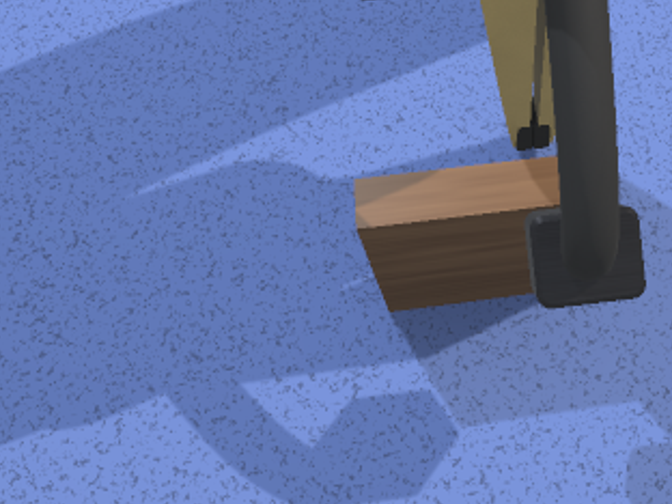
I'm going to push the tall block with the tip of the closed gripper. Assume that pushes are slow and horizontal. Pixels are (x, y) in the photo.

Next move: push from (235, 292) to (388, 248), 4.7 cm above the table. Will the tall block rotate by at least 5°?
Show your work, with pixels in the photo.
In the photo, it goes mostly right.
The center of mass is at (472, 240). Projected to the push's height, it's at (471, 224).
The push's line passes through the center of mass.
Pushing right, through the center of mass, slides it with almost no turn.
Answer: No.
